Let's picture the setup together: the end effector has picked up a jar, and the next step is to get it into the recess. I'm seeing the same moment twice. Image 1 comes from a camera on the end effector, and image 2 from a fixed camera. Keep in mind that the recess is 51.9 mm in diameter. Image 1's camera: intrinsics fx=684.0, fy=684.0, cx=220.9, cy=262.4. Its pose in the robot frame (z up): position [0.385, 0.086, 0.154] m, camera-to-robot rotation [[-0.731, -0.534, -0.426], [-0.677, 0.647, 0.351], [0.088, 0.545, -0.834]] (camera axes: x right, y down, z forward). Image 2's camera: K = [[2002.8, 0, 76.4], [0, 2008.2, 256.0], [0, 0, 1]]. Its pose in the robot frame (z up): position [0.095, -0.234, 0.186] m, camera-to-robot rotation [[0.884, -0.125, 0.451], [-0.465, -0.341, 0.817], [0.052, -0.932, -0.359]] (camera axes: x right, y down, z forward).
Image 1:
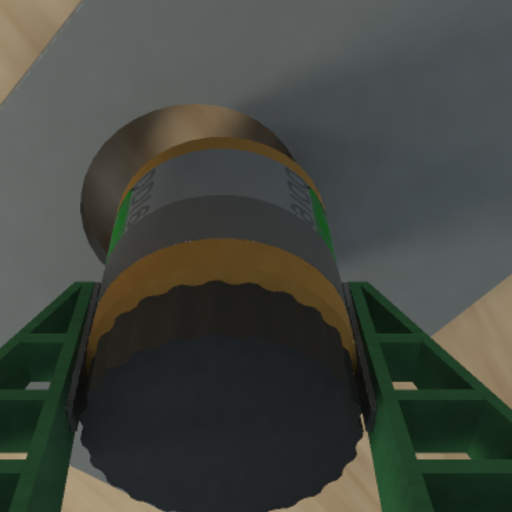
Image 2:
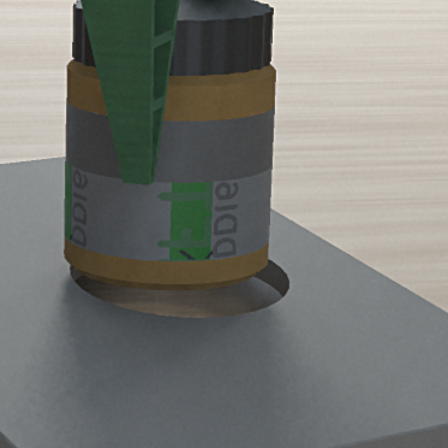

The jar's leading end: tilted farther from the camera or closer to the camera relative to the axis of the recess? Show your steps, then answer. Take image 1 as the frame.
If it were straight, the jar would be seen about 30° from end-on
It's seen about 34° from end-on
Its back end leans 34 - 30 = 4° farther from the camera, so its leading end points closer to the camera
So: Closer
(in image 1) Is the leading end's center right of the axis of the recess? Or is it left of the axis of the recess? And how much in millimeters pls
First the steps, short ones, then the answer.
Leading end at (221, 226), recess at (193, 211)
Gap along the axis ≈ 4.3 mm
Pushed straight in, it lands at (219, 217)
Its miss has a component of 24.9 px right
Scale that way ≈ 4.28 px/mm
Offset = 24.9 / 4.28 = 5.8 mm
So: Right, 5.8 mm
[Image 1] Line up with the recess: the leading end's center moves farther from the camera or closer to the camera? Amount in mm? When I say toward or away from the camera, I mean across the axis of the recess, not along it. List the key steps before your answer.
Image 1: leading end at (221, 226), recess at (193, 211)
Image 2: leading end at (165, 264), recess at (179, 274)
Let g be the gap along the axis, d the offset away from image 1's camera, and s the offset to the right in image 1
s ≈ 5.8 mm
In image 1 it looks 4.2 mm out along the axis: 0.48 g + 0.87 d - 0.03 s = 4.2
In image 2 it looks 2.0 mm out along the axis: 0.93 g + 0.05 d - 0.36 s = 2.0
Solving: g = 4.3 mm, d = 2.7 mm
So: Closer, 2.7 mm
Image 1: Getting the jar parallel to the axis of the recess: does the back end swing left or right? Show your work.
Leading end at (221, 226)
50 mm back along its center line: (221, 390)
If it were straight, that would be at (247, 375)
The difference has a component of 28.0 px left
At about 5.89 px/mm, that's 28.0 / 5.89 = 4.8 mm
Its back end leans asin(4.8 / 50) = 6° that way, so its leading end points right
So: Right
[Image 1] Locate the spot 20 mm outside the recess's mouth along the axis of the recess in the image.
(198, 257)
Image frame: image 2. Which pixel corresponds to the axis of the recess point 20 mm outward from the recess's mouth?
(185, 194)
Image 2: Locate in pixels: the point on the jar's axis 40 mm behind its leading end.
(170, 94)
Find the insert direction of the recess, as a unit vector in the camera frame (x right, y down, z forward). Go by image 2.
[-0.05, 0.93, 0.36]
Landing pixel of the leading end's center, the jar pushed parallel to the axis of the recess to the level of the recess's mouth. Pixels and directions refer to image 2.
(164, 281)
